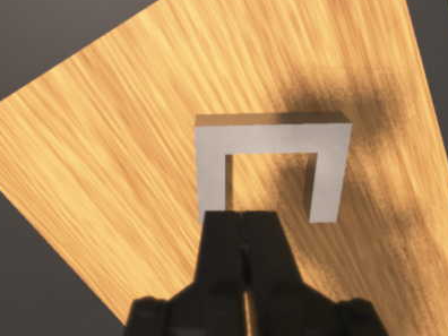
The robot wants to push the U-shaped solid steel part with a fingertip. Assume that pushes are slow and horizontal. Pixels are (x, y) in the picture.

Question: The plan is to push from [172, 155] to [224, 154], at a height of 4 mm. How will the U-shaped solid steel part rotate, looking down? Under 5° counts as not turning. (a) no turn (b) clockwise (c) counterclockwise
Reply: a

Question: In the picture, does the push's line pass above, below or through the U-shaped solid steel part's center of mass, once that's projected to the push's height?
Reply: Through it

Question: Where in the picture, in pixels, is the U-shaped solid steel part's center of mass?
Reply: [268, 159]
